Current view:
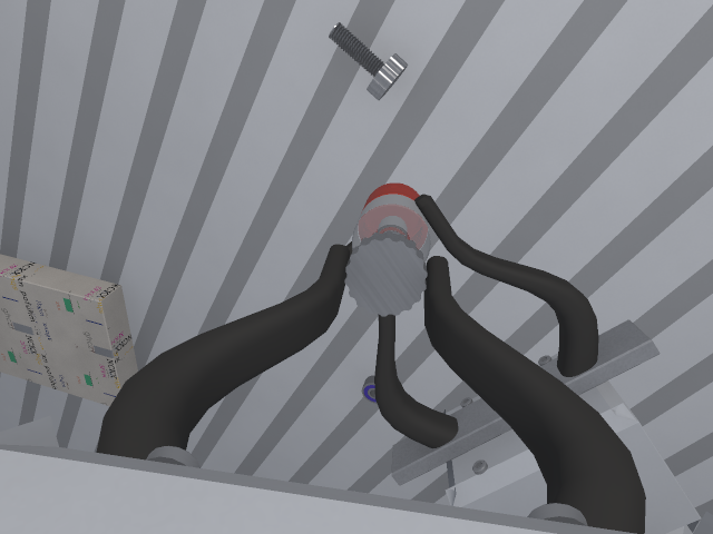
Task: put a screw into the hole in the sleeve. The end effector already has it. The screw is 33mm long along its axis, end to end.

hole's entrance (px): (391, 243)
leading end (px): (391, 242)
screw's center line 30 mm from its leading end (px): (386, 274)
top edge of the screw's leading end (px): (391, 230)
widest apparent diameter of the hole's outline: 32 px
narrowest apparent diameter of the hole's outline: 31 px
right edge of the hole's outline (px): (407, 243)
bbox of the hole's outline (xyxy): [375, 227, 407, 258]
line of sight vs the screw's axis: 15°
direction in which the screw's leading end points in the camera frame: [0.11, -0.29, 0.95]
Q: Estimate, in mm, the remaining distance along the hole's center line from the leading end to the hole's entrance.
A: Unclear when looking along the axis: roughly 0 to 7 mm. A side view would settle it.
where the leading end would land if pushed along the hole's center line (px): (391, 241)
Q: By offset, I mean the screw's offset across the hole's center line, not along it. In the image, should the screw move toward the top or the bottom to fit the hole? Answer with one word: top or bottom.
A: bottom
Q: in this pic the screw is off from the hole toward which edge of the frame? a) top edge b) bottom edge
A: a
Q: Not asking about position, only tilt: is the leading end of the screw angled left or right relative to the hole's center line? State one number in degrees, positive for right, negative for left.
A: +1
